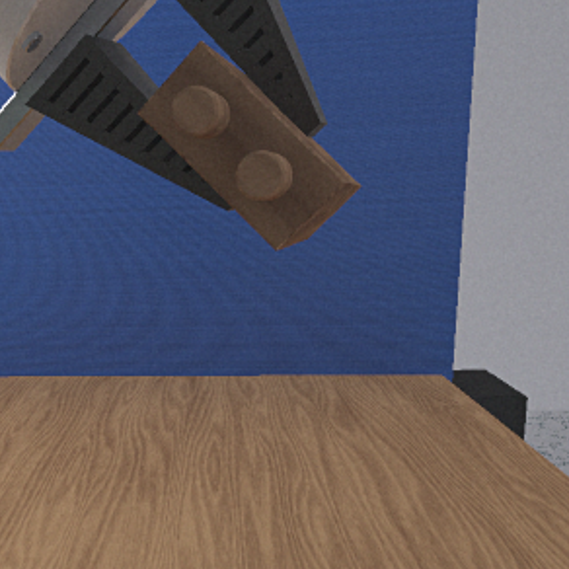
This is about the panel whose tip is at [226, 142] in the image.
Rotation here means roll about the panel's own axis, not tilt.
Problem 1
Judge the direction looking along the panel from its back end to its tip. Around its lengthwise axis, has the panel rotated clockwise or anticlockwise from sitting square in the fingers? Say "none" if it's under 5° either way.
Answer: none

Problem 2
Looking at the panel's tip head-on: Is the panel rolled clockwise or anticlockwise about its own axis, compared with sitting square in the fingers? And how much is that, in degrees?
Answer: anticlockwise, 3°

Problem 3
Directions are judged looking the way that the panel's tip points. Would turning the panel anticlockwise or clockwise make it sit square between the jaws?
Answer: anticlockwise

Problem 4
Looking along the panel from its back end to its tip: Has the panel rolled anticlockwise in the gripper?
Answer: no
